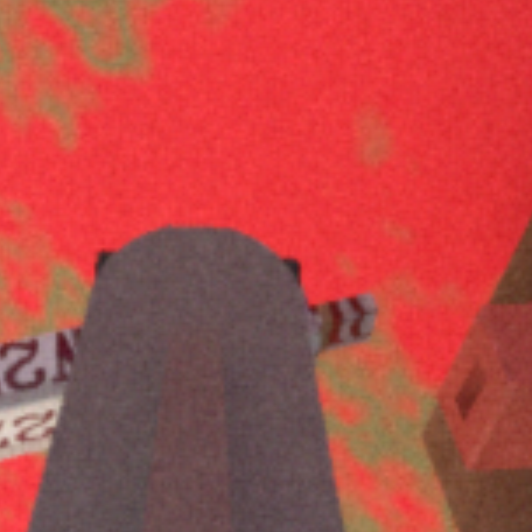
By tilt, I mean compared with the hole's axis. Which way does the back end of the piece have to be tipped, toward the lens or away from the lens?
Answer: Toward the lens
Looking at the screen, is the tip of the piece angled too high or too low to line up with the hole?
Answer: Too high
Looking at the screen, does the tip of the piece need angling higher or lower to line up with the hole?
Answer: Lower
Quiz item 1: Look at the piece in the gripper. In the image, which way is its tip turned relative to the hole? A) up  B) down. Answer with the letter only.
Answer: A
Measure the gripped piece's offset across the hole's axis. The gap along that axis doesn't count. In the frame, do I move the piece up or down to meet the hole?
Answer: down
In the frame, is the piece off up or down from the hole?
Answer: up
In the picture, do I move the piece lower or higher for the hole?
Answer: Move it lower in the picture.
